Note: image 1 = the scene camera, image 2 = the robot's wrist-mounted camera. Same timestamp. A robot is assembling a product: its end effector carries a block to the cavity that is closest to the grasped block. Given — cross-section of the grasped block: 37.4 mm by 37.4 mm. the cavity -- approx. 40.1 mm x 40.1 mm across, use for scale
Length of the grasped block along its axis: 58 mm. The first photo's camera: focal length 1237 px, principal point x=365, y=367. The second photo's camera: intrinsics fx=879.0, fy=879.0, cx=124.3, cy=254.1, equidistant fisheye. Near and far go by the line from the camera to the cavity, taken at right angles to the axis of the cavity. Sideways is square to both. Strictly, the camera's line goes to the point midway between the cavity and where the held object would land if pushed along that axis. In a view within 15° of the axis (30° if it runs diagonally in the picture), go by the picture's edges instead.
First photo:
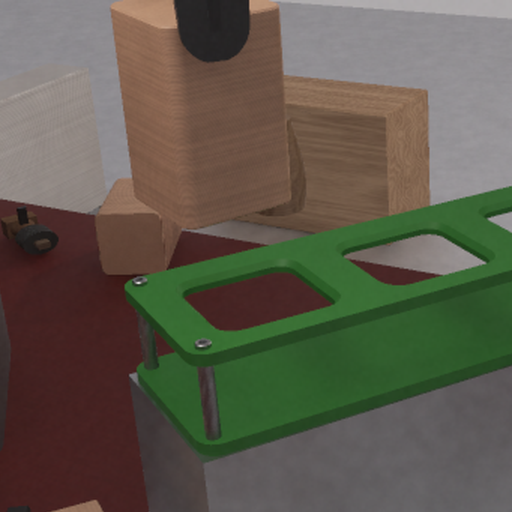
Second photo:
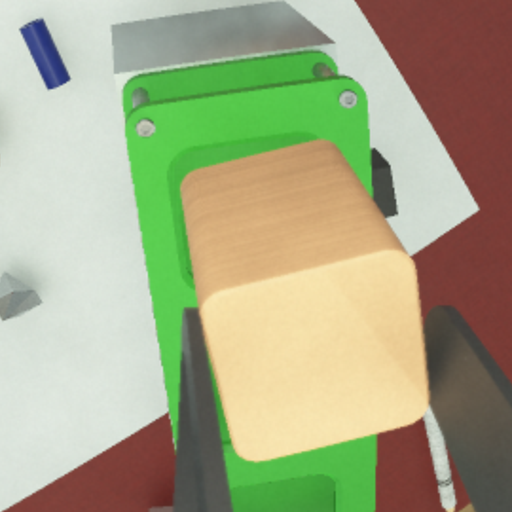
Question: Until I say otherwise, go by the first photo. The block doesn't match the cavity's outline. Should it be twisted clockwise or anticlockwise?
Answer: clockwise

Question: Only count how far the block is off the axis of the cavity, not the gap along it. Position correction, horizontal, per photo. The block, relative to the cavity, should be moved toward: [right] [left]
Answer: Right

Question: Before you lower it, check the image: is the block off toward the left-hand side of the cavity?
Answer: Yes

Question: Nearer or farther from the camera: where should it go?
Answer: farther

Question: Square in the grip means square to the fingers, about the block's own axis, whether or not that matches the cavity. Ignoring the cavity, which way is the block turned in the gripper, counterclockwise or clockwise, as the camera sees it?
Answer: It's turned counterclockwise in the gripper.

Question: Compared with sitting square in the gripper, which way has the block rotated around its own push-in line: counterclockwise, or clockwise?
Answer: It has rotated counterclockwise, by 15 degrees.
